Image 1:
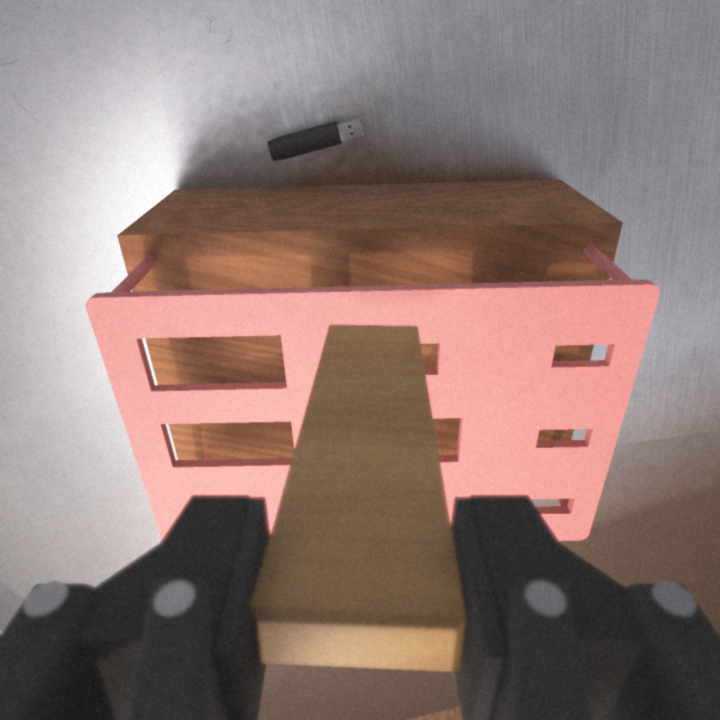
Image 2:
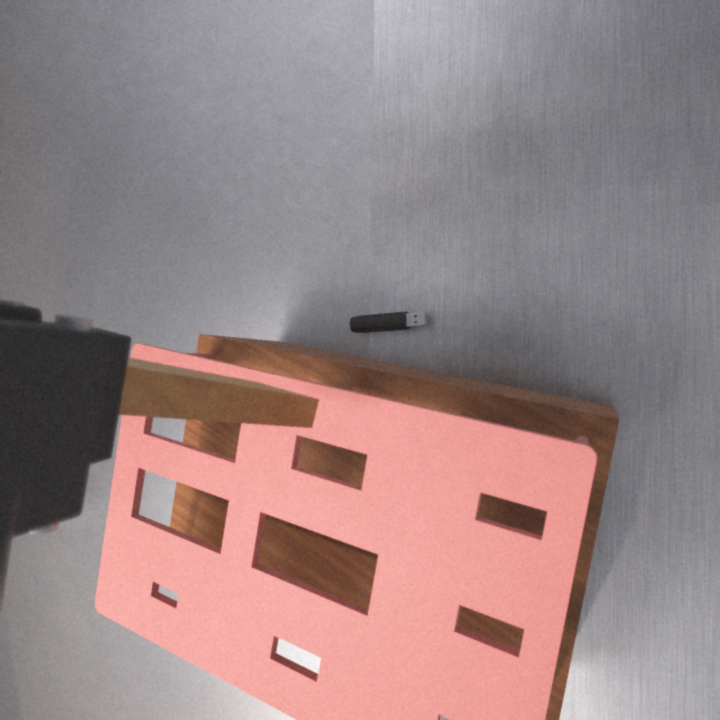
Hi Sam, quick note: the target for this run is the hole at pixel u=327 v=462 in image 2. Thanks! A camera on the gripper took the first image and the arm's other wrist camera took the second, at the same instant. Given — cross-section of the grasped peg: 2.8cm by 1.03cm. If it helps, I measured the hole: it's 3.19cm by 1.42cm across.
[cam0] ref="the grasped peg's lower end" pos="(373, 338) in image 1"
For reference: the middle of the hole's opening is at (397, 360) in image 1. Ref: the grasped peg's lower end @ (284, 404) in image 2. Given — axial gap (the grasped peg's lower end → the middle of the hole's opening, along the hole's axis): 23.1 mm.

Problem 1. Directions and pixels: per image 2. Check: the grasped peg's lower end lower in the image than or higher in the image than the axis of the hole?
Higher

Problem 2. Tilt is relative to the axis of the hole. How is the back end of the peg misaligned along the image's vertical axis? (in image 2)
Tilted up

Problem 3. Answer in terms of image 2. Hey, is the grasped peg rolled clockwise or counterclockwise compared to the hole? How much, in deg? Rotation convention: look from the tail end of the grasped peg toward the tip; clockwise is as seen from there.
1° clockwise
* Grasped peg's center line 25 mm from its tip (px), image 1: (371, 371)
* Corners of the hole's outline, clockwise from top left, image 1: (355, 345), (440, 343), (438, 374), (356, 376)
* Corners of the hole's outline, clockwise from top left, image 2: (296, 434), (367, 454), (361, 490), (290, 468)
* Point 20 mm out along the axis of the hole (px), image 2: (301, 470)
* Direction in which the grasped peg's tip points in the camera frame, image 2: [0.43, 0.15, 0.89]
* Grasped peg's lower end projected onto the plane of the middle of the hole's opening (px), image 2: (316, 400)
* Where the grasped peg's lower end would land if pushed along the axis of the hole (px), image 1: (371, 307)

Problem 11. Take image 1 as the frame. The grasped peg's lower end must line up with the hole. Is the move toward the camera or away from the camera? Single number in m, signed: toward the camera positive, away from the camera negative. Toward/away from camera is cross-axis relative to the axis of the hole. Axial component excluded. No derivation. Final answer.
-0.0231

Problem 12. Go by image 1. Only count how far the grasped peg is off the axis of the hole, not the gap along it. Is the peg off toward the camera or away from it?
toward

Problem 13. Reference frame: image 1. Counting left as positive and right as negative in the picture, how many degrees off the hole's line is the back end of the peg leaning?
2°

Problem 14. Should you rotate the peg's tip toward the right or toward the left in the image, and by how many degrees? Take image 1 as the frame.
Toward the left, 2°
